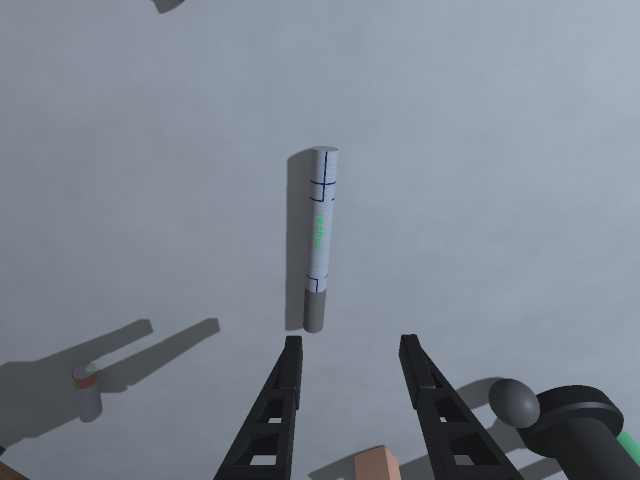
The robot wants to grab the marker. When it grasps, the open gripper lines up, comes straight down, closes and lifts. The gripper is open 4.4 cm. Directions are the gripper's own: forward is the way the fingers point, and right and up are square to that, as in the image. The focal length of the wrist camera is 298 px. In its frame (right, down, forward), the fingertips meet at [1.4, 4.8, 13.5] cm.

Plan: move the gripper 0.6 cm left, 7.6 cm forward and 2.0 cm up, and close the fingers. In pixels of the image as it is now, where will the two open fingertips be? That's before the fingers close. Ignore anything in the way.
[298, 232] and [366, 231]

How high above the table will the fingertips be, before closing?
1.5 cm

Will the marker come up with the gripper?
No
